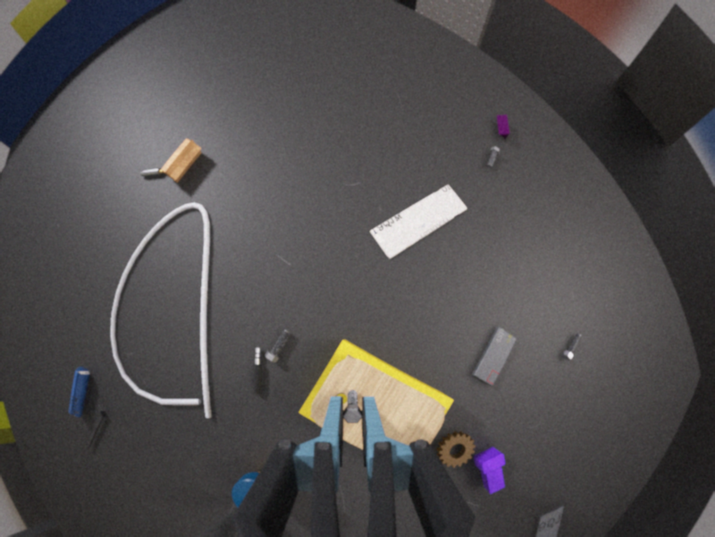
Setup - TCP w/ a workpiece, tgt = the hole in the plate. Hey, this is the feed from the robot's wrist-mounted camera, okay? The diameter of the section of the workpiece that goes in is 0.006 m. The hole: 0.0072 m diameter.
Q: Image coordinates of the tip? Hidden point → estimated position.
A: [352, 393]
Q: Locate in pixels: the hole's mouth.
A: [341, 399]
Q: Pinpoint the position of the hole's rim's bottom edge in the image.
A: [341, 404]
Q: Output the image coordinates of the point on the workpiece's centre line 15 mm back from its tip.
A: [352, 405]
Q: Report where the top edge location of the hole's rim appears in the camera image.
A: [341, 393]
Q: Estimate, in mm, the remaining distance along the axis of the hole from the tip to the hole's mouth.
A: Can't tell exactly from nearly end-on: probably 0 to 10 mm. A look from the side would help.
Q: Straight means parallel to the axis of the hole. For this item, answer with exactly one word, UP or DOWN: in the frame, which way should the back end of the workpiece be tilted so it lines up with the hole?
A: UP
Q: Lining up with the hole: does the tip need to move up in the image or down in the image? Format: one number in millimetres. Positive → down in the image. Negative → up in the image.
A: 4
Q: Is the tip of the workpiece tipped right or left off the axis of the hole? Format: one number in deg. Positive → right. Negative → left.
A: -1
